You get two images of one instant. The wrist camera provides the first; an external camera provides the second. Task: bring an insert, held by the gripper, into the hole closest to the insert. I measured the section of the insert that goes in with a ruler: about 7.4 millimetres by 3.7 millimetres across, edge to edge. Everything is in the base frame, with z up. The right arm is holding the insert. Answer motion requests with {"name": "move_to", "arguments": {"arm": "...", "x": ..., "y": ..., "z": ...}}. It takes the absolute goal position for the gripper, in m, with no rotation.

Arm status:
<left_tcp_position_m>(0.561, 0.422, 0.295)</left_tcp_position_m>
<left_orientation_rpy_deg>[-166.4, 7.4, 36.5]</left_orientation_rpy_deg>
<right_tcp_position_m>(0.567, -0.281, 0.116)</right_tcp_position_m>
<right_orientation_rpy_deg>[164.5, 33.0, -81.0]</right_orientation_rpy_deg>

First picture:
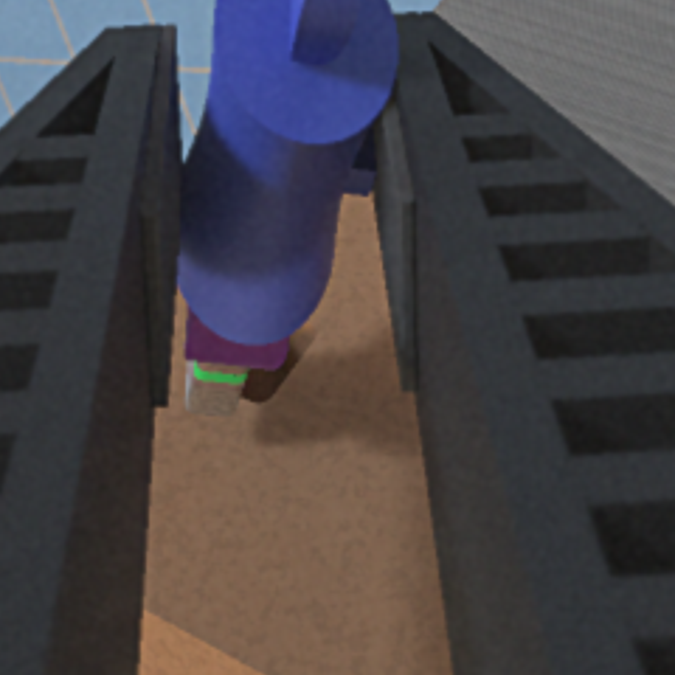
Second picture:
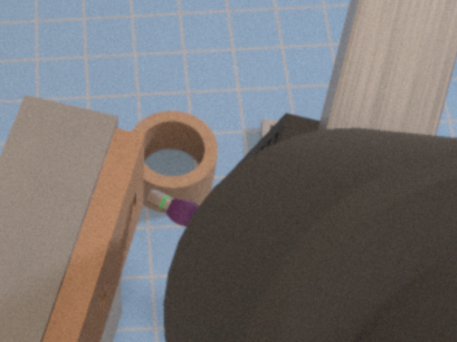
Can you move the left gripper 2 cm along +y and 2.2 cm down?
{"name": "move_to", "arguments": {"arm": "left", "x": 0.561, "y": 0.442, "z": 0.273}}
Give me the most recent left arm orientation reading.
[-166.4, 7.4, 36.5]
